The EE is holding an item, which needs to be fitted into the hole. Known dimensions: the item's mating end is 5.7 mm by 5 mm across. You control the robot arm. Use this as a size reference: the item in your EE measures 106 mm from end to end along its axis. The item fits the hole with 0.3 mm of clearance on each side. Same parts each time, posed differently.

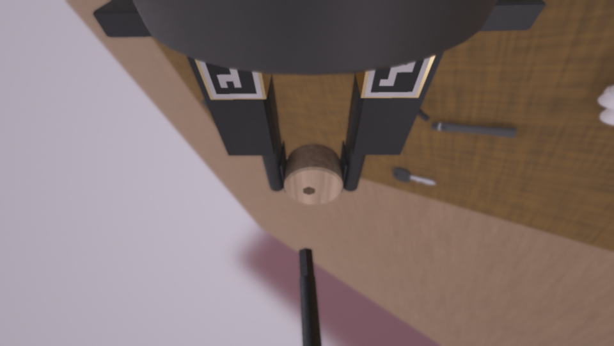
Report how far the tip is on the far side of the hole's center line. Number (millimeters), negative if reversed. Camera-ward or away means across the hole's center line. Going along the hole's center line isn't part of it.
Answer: -1.2
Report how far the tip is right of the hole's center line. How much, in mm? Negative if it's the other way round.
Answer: -1.0
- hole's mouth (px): (308, 190)
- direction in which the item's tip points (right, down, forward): [-0.07, -0.74, 0.67]

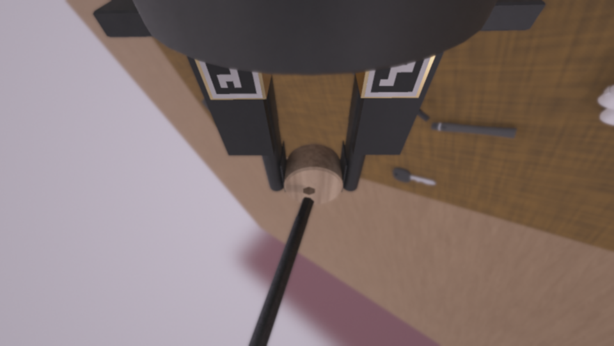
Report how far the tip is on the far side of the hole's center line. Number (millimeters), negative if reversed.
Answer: -0.2
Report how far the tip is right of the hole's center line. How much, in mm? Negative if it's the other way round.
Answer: -0.1
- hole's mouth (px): (308, 190)
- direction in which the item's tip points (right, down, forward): [0.30, -0.77, 0.56]
